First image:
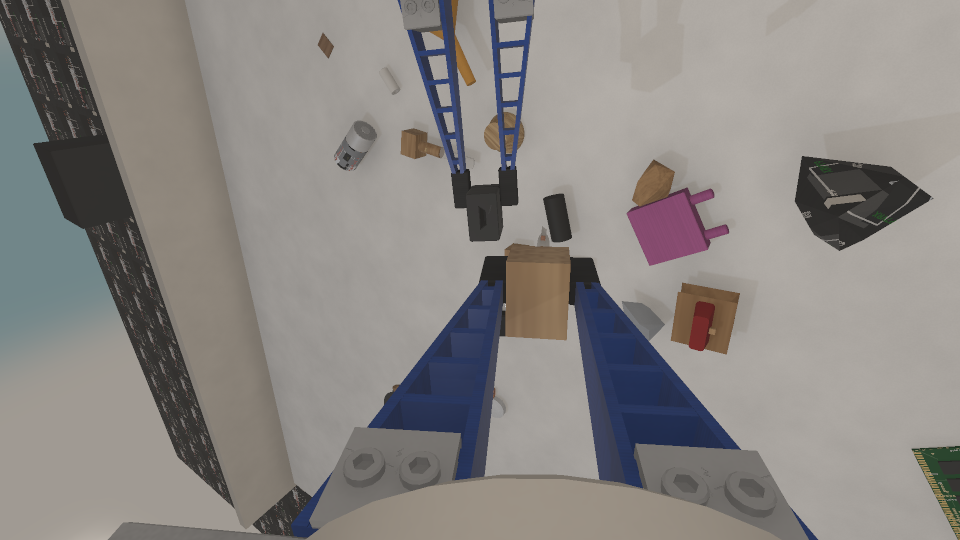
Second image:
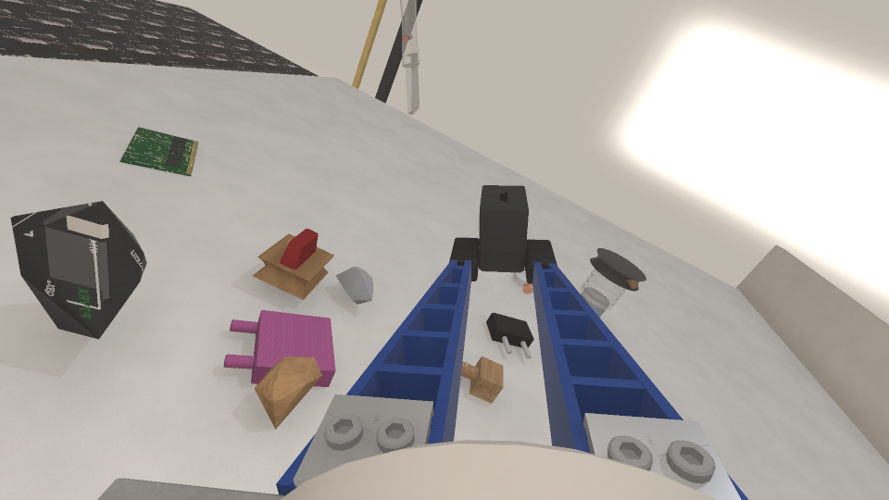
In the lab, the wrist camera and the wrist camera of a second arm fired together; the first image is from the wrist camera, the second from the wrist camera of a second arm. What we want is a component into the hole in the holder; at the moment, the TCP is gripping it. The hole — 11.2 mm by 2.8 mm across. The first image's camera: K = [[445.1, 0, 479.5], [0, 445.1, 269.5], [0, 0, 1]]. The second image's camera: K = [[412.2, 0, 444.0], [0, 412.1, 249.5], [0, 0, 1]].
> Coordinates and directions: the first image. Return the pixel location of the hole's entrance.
(482, 217)
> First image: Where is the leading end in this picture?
(544, 236)
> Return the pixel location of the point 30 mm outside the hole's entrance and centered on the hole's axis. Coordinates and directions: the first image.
(474, 235)
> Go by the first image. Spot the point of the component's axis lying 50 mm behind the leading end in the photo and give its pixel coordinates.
(540, 271)
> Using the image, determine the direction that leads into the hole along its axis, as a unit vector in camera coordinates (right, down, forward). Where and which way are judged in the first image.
[0.13, -0.37, 0.92]
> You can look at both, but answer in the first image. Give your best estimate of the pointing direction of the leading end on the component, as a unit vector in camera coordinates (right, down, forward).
[0.16, -0.30, 0.94]
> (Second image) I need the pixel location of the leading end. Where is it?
(413, 111)
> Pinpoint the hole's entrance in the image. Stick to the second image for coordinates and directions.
(503, 196)
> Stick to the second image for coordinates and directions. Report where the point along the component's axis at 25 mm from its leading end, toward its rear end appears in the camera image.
(409, 25)
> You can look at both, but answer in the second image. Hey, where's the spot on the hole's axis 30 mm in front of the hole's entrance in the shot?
(507, 106)
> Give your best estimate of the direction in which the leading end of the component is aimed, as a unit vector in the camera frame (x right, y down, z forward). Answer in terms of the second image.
[0.01, 0.85, 0.53]
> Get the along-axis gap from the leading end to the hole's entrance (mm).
28.3 mm
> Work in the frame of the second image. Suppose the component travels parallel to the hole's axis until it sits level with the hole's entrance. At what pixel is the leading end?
(418, 192)
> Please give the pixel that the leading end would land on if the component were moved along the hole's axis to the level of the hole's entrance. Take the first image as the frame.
(544, 219)
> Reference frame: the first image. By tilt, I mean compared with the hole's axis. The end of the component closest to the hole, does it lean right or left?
It leans right.
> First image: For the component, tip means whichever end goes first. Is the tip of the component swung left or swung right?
It's swung right.
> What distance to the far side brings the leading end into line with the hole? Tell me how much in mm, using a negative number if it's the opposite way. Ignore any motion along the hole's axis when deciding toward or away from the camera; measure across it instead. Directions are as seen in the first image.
+6.0
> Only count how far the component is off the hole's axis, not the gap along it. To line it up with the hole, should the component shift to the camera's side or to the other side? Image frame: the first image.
the other side
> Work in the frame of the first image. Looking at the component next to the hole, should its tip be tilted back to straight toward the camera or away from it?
Its tip should be tilted back toward the camera.
